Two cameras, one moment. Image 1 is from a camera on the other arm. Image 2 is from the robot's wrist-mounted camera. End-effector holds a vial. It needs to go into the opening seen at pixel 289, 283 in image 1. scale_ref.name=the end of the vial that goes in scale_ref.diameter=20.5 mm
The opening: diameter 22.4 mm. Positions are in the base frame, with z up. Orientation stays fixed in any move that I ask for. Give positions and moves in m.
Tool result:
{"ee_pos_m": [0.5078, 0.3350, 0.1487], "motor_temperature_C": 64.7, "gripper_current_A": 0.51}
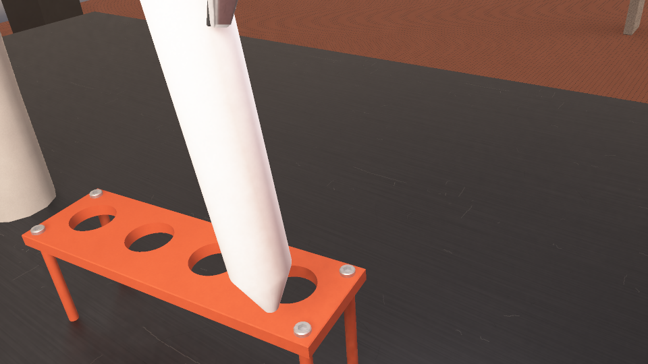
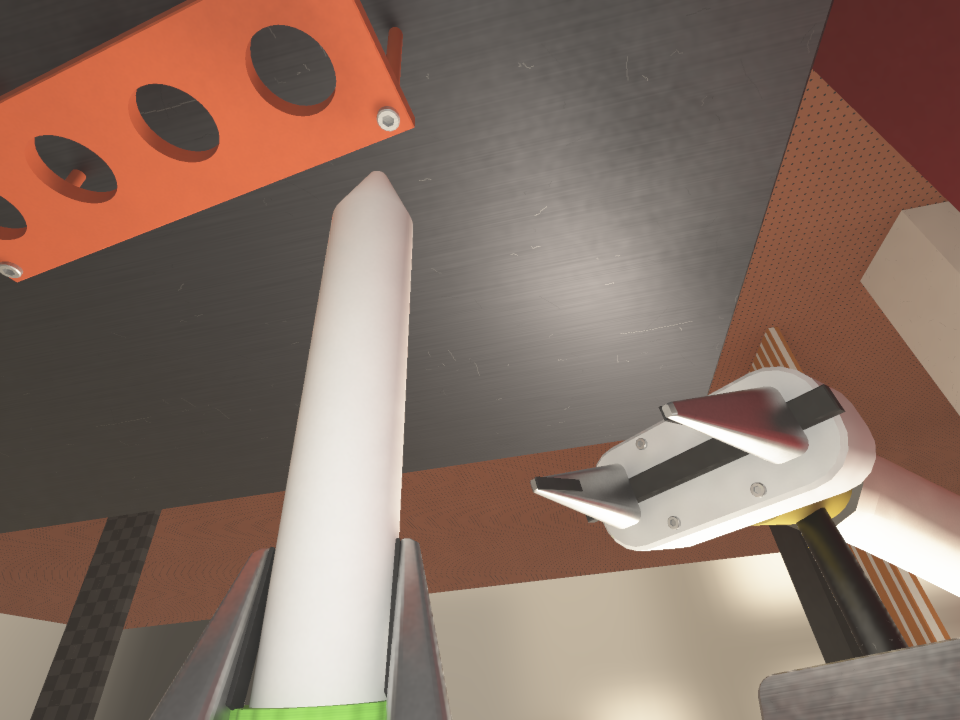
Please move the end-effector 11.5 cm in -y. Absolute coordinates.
[0.5078, 0.2200, 0.1487]
